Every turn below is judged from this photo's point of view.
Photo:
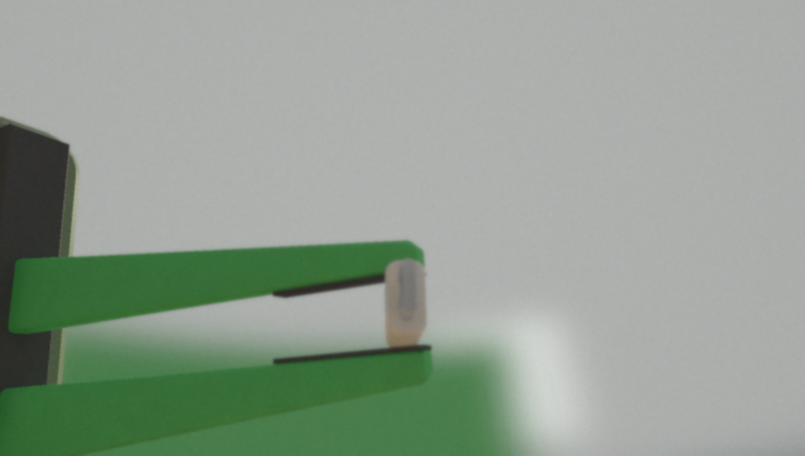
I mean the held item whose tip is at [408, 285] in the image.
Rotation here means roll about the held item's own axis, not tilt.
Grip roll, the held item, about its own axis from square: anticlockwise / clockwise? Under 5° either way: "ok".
ok

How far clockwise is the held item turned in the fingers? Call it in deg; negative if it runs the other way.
+2
